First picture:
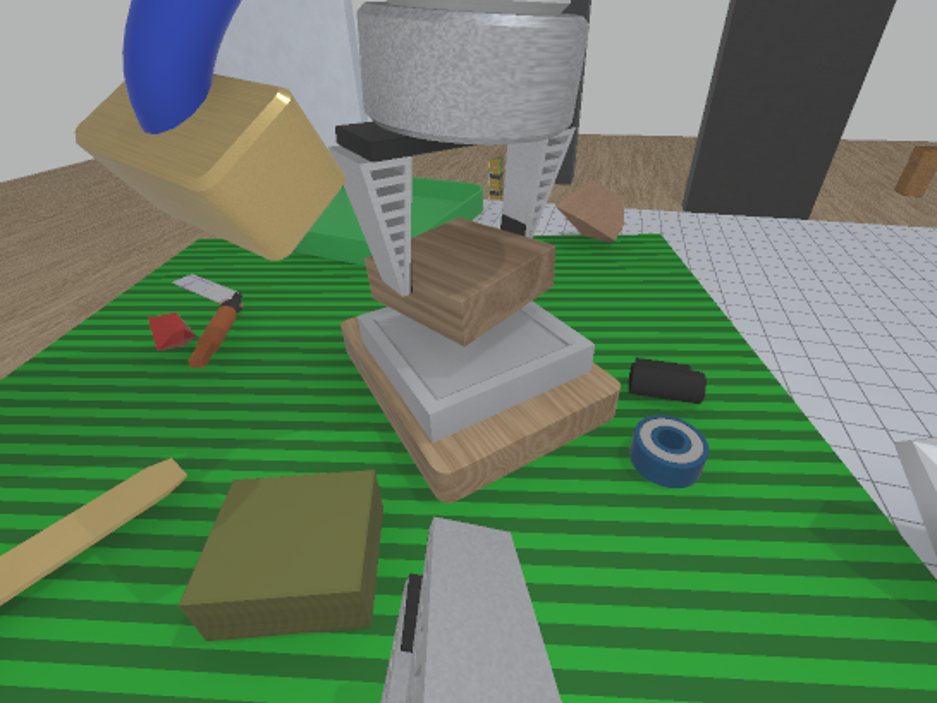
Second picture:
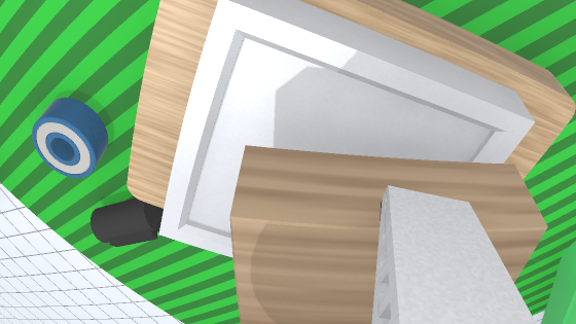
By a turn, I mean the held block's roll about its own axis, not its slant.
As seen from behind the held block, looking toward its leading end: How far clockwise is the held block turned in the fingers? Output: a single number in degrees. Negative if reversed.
-7

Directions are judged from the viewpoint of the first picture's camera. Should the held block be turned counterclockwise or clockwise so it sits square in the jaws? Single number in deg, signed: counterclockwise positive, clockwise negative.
-7

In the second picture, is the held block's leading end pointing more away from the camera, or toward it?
away

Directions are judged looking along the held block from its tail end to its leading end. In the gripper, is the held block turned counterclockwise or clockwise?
counterclockwise
